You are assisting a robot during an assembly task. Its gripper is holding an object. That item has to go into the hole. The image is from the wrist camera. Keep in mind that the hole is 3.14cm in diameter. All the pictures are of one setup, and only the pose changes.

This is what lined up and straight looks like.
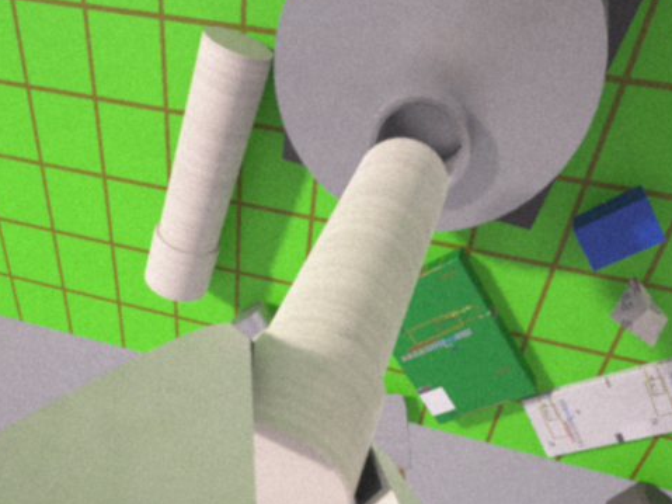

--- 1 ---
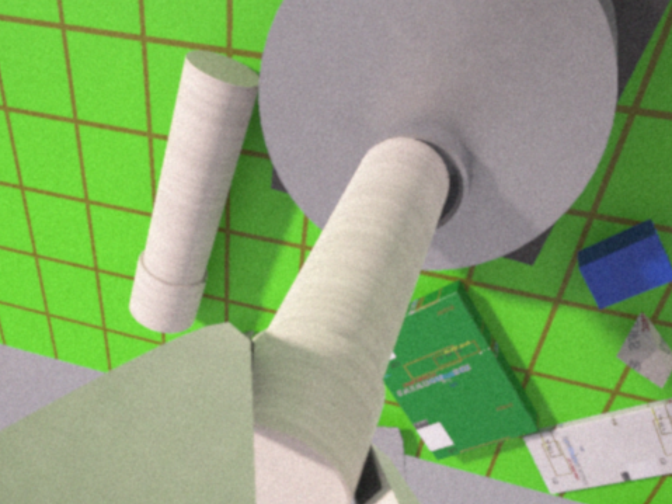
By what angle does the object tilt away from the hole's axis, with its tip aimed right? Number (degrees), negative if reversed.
0
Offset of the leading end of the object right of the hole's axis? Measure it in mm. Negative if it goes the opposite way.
-3.6
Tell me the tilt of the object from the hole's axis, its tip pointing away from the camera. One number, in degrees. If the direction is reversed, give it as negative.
0
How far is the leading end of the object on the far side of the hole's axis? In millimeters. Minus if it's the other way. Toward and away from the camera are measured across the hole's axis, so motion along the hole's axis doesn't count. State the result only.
-0.9
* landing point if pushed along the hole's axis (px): (402, 182)

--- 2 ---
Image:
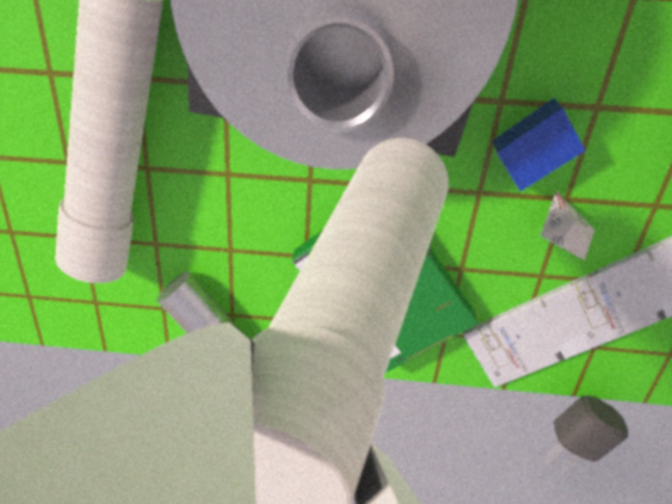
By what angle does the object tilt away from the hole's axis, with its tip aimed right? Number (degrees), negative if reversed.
12
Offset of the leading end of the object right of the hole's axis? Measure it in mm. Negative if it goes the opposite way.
25.6
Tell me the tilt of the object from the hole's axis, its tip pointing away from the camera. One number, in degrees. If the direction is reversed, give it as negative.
2
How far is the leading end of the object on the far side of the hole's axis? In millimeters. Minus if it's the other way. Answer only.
21.7
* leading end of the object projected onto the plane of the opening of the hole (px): (403, 144)

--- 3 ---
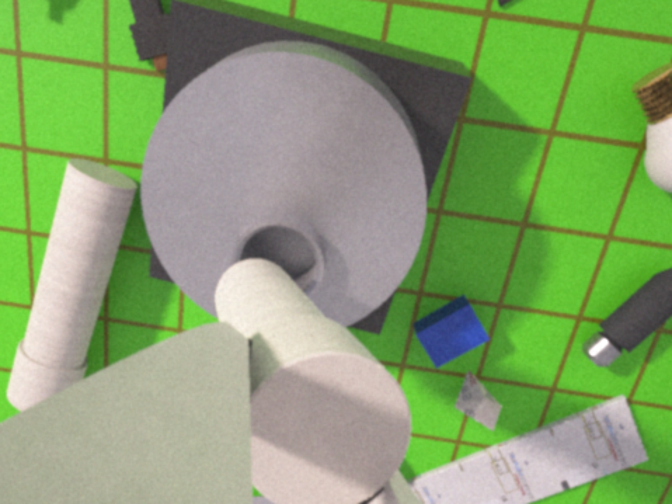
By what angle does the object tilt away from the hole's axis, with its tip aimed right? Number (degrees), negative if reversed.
-10
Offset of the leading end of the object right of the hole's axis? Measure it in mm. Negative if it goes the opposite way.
-4.0
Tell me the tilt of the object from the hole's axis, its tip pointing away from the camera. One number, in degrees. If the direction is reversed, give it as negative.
19
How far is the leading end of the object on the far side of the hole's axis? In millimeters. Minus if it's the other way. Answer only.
8.1
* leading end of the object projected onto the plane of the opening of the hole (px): (262, 280)

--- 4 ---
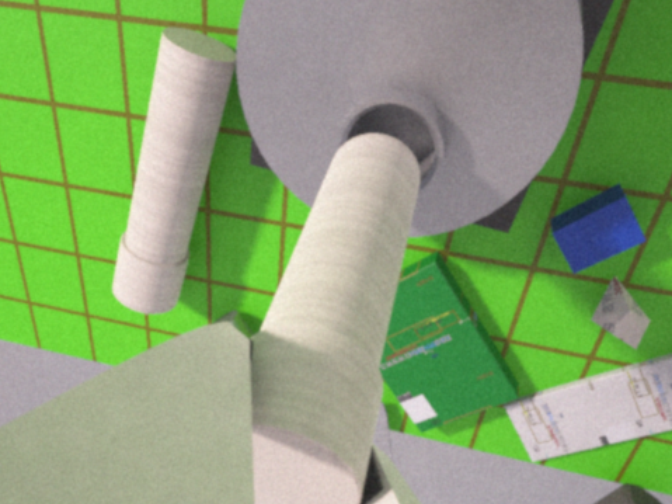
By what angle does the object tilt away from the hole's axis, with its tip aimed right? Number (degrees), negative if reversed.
-3
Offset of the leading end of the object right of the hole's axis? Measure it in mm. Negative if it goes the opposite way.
-1.3
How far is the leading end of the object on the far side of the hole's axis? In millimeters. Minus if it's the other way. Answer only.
4.0
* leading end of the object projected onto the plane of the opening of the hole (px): (380, 163)

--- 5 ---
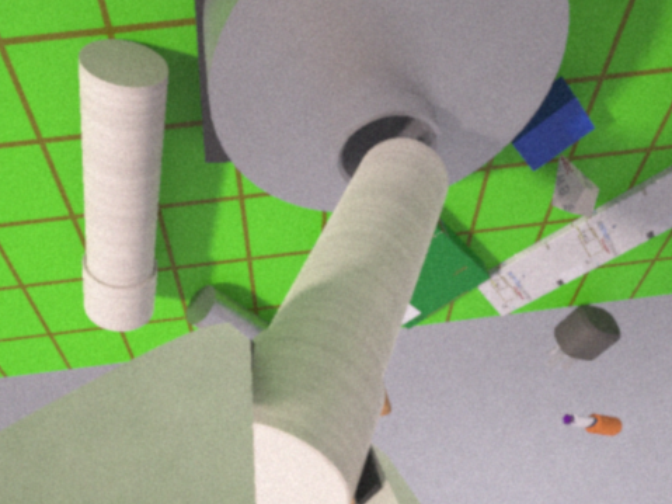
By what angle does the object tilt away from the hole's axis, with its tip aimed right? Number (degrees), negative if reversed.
18
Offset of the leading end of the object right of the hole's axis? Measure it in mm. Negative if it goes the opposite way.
2.7
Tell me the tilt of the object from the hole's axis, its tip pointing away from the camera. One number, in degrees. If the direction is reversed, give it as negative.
26
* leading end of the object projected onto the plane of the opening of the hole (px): (395, 154)

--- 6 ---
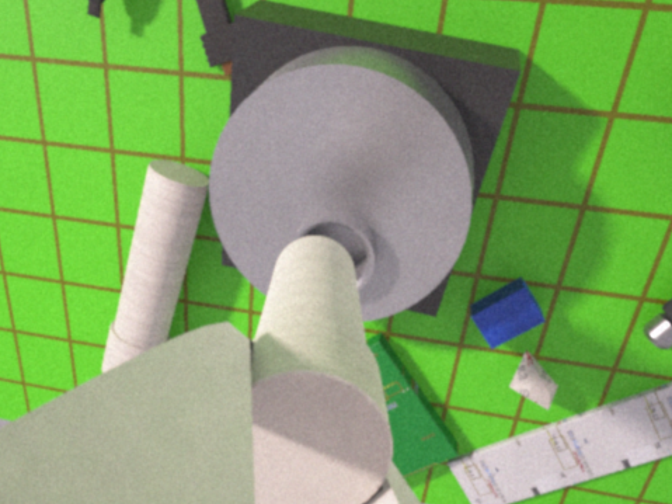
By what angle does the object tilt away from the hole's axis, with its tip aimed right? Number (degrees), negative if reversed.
-6
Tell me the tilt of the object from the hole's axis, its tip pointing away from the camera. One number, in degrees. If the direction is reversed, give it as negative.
17
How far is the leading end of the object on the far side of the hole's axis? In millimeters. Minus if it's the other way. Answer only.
-10.7
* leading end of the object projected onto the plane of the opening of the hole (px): (332, 235)

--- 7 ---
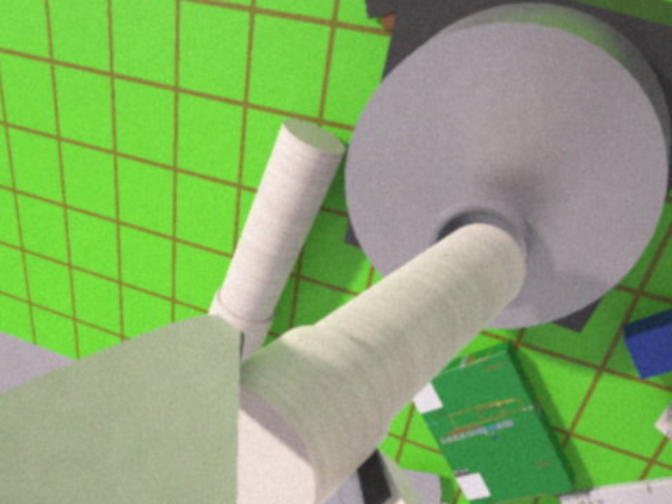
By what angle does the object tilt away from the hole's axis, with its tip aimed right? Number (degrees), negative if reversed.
12
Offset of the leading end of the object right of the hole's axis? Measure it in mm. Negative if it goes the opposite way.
4.3
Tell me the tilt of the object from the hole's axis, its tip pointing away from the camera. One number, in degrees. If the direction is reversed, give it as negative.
5
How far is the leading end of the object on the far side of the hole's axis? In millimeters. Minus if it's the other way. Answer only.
-8.0
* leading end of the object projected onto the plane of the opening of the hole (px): (493, 241)
